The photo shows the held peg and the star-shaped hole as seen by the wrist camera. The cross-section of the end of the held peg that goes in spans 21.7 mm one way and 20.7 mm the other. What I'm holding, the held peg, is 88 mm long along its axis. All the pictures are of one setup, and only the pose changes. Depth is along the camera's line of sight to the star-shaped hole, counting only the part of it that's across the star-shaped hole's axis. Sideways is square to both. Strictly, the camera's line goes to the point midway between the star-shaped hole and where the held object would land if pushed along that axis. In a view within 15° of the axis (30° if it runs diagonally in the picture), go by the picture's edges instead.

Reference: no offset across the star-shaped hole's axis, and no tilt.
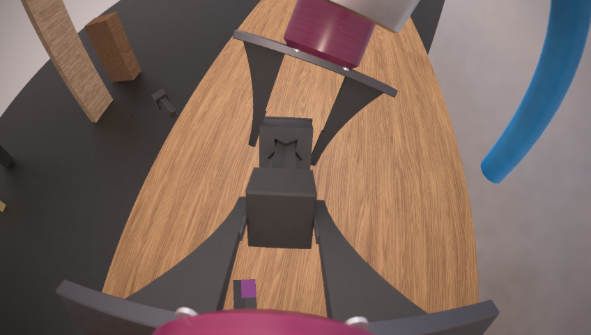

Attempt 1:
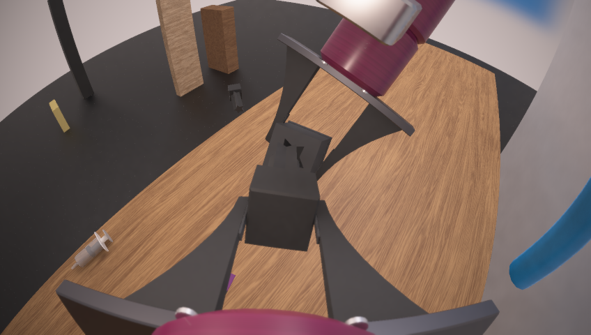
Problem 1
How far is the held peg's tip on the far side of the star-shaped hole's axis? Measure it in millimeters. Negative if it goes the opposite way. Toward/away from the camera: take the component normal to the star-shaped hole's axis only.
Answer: -1.4

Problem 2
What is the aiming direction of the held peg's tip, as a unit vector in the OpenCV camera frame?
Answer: [-0.01, -0.37, 0.93]

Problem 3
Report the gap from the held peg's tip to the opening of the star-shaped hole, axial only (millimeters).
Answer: 11.1

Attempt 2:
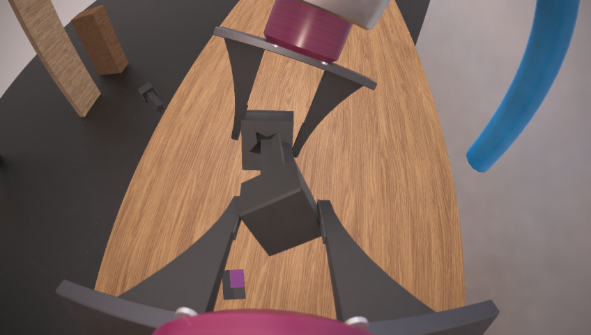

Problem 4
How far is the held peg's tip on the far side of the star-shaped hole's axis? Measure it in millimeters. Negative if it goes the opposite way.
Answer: -4.2

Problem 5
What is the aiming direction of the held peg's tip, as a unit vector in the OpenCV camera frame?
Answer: [-0.11, -0.46, 0.88]

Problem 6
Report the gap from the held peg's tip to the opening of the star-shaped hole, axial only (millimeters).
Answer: 9.2

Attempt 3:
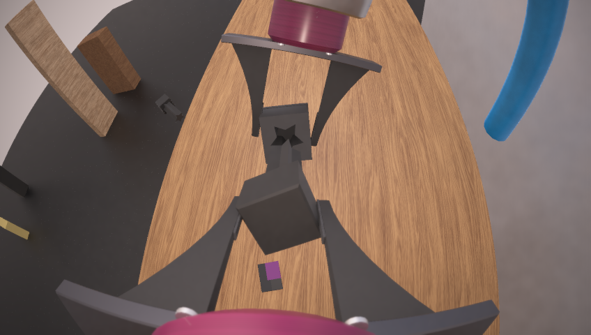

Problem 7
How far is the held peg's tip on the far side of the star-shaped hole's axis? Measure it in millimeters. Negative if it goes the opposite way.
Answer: +3.2

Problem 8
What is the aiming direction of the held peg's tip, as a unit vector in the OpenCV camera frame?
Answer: [-0.02, -0.39, 0.92]

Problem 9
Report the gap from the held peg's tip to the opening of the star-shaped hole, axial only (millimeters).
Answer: 22.1

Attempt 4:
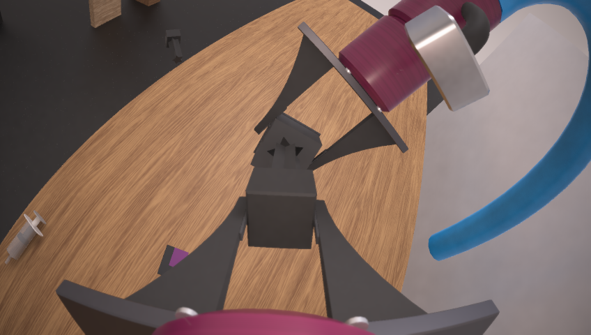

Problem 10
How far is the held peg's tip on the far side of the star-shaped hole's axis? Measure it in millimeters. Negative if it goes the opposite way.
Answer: -0.7

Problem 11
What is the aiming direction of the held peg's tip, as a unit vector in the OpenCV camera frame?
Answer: [-0.01, -0.37, 0.93]

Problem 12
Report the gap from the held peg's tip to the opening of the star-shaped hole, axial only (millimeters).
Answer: 1.9

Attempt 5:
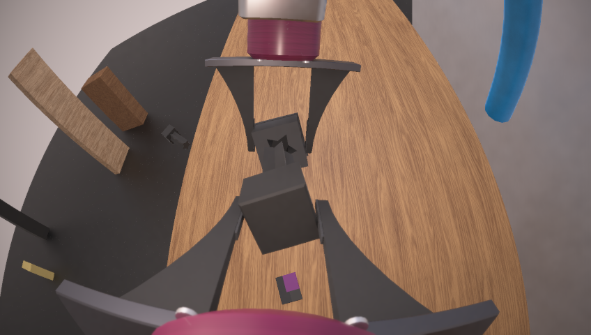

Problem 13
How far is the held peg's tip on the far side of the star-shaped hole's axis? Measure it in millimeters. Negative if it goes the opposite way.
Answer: -4.2

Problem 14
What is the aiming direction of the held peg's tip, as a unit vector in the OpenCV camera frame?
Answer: [-0.09, -0.37, 0.93]

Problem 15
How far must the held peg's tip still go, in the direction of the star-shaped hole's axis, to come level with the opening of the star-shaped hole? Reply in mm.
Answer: Can't tell exactly at this size: probably 16 to 39 mm. A closer look would settle it.

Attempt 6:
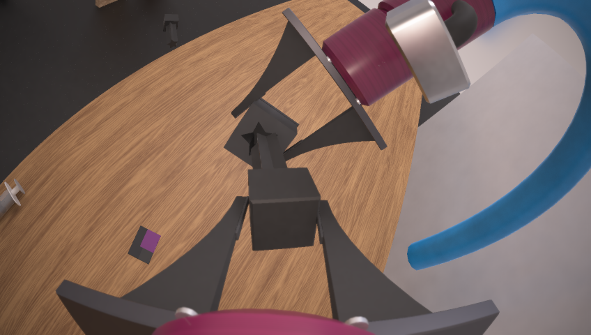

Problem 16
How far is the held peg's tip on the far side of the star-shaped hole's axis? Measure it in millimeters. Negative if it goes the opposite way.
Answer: +0.2

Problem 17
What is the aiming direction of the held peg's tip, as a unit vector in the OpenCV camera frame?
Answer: [-0.19, -0.48, 0.86]

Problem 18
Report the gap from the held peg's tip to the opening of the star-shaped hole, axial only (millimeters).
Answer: 2.6

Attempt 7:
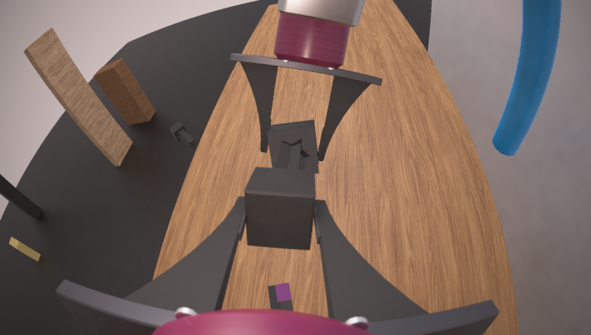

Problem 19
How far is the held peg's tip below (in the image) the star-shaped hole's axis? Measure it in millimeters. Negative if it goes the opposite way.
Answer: -5.6

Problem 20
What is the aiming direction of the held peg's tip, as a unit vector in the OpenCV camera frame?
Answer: [0.04, -0.38, 0.93]

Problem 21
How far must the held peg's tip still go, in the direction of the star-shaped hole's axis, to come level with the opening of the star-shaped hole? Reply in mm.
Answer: Can't tell exactly from nearly end-on: probably 15 to 38 mm. A look from the side would help.
